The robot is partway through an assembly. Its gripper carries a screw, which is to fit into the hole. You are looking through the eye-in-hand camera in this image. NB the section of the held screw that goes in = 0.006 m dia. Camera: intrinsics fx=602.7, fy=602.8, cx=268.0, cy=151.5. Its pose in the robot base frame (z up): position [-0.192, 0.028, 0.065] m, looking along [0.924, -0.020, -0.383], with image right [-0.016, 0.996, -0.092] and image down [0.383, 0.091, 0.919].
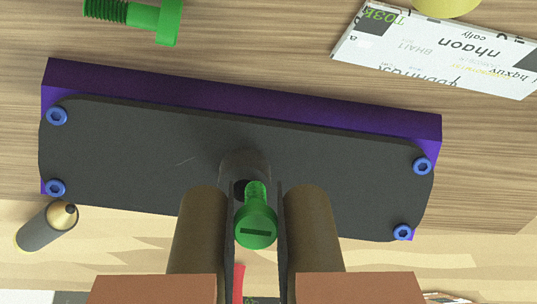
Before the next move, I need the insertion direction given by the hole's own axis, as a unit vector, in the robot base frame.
[0.68, -0.08, -0.73]
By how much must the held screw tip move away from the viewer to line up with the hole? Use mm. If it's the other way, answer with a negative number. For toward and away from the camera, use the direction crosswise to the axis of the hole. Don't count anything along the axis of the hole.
0.5
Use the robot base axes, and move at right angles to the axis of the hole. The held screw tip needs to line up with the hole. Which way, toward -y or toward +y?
-y
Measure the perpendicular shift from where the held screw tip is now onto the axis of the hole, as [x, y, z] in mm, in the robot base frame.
[0.3, -3.0, 0.6]
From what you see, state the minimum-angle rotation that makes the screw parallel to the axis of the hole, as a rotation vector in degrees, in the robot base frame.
[0, 0, 0]
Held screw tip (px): (255, 189)
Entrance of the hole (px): (244, 190)
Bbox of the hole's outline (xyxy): [231, 179, 257, 202]
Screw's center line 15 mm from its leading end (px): (255, 217)
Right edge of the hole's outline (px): (257, 191)
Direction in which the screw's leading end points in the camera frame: [-0.02, -0.41, 0.91]
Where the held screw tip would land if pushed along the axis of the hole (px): (255, 189)
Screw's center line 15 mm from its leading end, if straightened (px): (255, 217)
